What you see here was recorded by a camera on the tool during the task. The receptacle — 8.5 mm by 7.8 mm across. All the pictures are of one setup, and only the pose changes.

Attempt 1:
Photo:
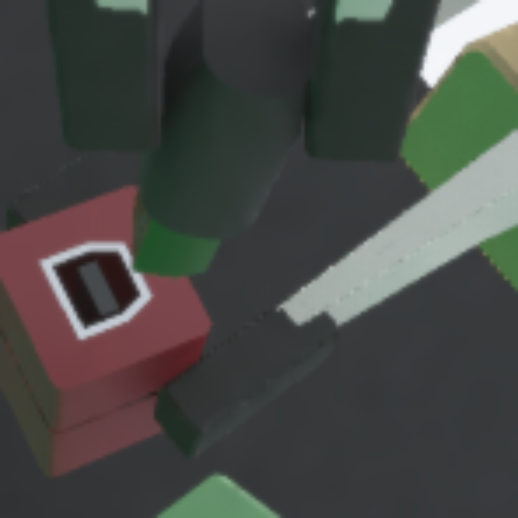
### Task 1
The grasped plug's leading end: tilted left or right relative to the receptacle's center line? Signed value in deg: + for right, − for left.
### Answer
-5.0
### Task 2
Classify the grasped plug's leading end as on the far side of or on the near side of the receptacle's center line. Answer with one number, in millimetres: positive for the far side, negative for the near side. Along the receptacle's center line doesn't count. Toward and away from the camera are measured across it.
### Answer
-5.3
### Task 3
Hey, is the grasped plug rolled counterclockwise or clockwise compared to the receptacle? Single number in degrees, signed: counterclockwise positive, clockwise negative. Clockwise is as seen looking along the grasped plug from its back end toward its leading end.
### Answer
-28.8
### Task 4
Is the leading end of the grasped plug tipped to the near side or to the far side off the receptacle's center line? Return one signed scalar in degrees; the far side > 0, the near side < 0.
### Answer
-5.0

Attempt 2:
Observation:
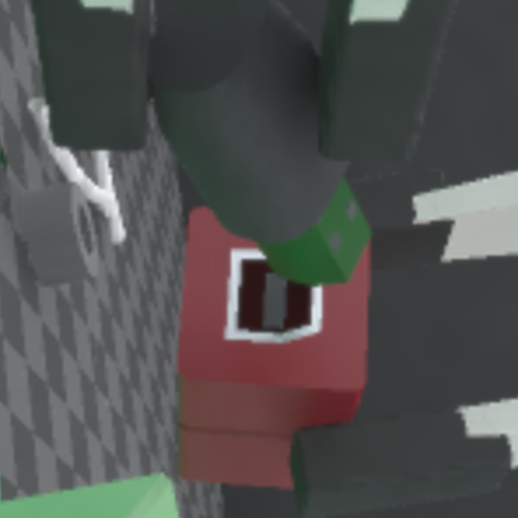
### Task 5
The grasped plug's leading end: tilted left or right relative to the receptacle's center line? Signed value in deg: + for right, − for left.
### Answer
23.7
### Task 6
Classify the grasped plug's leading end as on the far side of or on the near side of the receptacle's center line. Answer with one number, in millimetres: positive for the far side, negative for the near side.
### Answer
-1.3
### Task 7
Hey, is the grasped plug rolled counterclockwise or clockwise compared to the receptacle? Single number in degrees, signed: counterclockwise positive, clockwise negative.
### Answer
-23.3
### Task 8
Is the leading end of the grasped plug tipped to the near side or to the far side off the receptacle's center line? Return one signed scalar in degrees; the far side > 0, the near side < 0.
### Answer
-2.4

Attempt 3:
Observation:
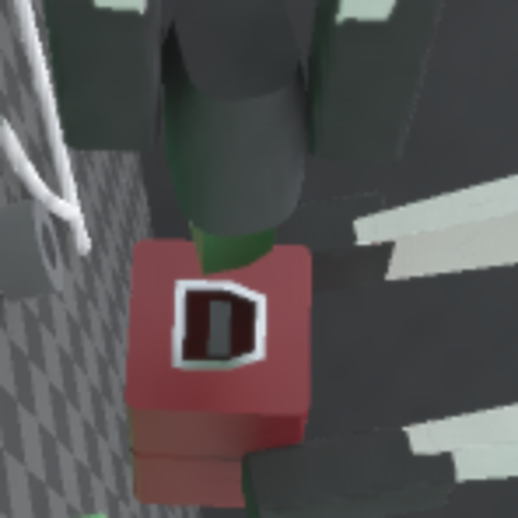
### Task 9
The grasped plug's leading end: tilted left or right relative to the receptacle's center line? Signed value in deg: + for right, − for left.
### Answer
1.0
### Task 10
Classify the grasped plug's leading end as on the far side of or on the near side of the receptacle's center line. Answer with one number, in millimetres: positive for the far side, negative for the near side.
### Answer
2.1
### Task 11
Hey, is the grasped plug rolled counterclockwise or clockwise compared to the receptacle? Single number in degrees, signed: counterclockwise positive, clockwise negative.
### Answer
14.7
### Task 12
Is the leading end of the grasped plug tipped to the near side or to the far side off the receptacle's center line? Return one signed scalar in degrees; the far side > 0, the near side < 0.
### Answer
0.9

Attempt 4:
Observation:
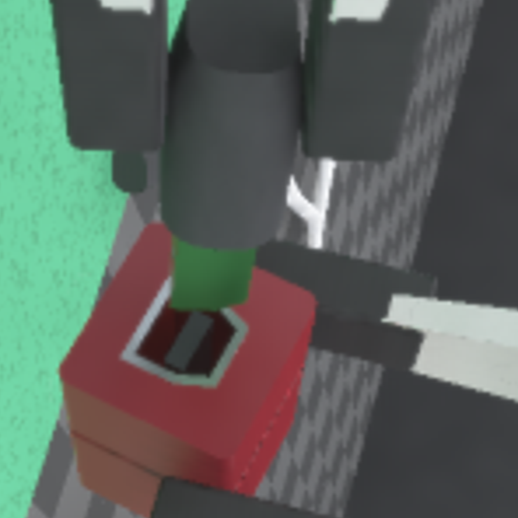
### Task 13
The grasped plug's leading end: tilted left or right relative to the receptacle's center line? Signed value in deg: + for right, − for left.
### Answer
-3.7
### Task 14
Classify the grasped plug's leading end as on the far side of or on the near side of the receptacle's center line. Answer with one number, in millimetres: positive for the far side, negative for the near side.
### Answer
3.0
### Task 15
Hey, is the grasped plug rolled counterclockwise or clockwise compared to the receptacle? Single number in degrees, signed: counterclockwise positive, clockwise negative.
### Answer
27.4
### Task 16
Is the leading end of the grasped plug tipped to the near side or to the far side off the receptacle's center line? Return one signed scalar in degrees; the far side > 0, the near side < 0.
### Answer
-11.9

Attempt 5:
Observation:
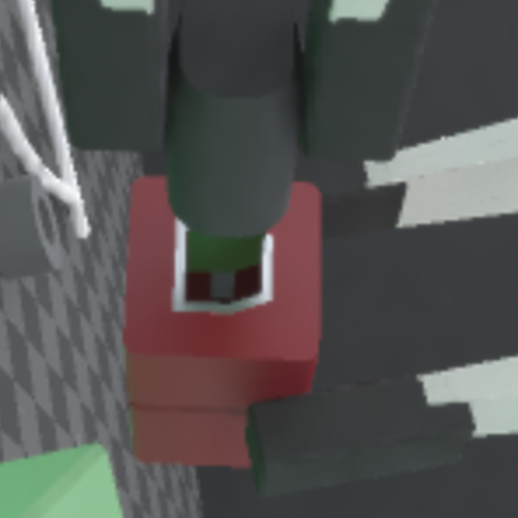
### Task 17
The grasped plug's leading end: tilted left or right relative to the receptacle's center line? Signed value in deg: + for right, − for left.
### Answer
0.0
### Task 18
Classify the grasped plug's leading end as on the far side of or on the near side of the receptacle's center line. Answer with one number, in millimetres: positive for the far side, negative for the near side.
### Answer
0.0
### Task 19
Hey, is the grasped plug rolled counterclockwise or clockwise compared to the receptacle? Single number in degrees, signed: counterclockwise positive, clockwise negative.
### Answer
0.0
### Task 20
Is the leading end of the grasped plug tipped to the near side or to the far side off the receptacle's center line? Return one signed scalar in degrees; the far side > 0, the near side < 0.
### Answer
0.0

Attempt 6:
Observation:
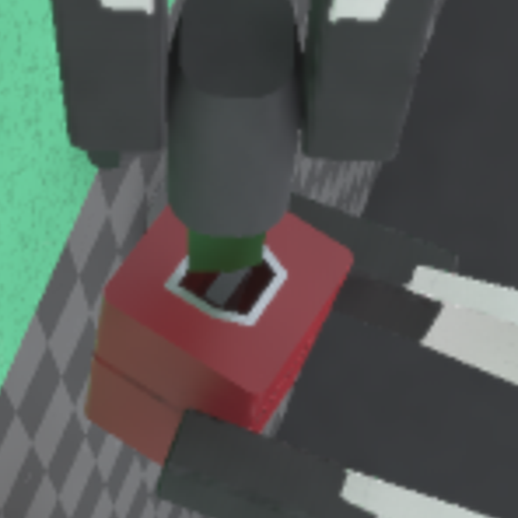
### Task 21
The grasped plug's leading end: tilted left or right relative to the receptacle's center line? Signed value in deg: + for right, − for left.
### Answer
6.6
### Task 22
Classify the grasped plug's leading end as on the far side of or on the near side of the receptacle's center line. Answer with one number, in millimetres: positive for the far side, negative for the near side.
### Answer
-1.0
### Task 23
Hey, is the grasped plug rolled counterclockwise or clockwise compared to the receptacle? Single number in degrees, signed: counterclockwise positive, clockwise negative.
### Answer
30.2
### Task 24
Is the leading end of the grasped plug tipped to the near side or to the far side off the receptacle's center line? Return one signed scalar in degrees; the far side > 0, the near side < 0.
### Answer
2.4

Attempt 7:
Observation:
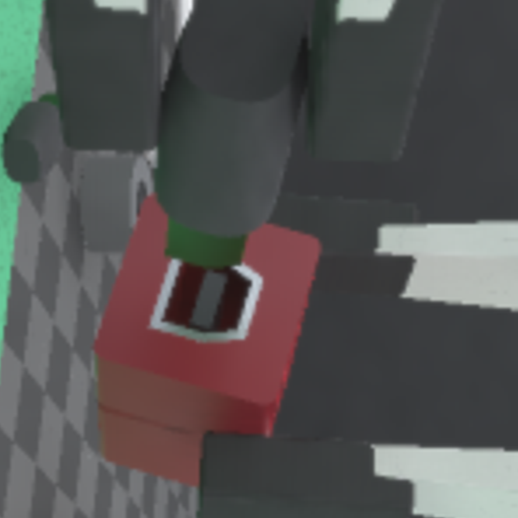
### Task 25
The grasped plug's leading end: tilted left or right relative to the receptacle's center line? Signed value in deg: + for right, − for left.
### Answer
-1.7
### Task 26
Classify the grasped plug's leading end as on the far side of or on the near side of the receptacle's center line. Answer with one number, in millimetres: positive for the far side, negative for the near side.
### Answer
1.5
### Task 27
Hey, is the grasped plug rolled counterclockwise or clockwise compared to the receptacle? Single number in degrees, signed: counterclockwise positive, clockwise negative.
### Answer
1.8
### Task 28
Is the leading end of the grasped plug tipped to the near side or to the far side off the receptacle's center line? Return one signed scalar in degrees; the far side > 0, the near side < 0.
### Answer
0.4

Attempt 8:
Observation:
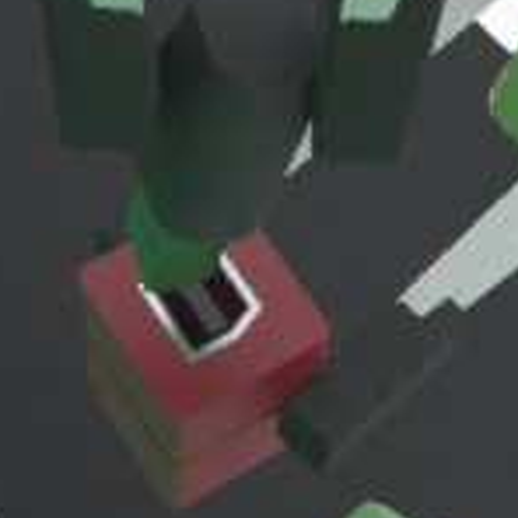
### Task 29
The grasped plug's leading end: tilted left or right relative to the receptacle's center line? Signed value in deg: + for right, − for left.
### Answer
-11.3
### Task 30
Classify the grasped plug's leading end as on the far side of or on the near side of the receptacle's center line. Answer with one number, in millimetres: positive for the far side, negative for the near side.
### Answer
-1.0
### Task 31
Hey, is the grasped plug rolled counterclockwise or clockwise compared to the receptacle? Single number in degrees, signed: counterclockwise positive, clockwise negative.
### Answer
-16.9
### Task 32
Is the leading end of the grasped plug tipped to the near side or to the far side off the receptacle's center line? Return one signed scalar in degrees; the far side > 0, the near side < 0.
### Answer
-7.9
